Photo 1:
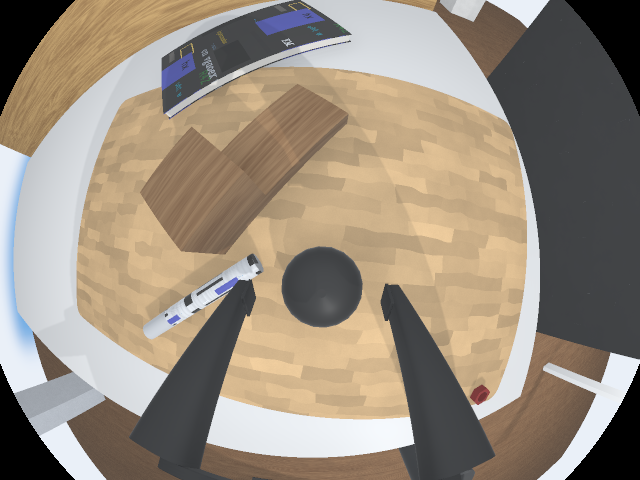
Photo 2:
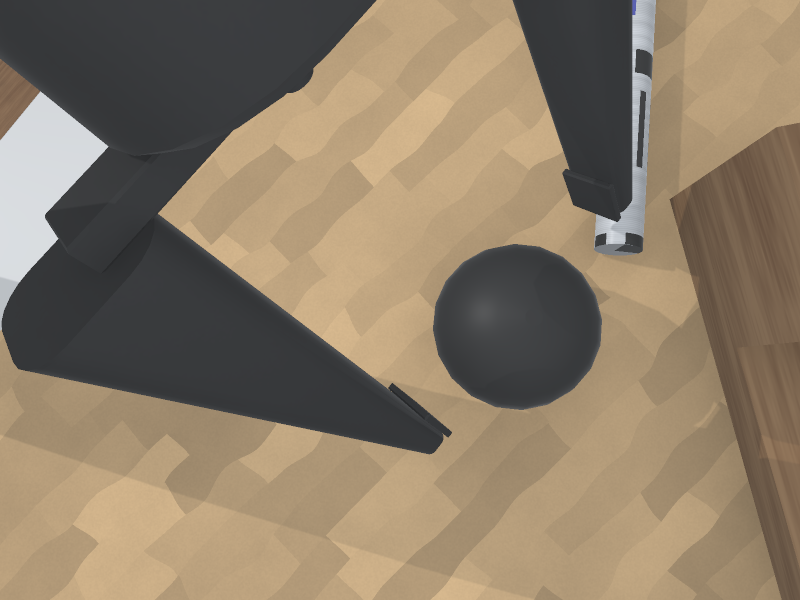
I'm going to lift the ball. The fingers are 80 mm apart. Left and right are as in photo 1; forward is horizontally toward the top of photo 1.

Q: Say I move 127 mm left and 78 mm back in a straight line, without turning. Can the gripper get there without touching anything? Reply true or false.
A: false
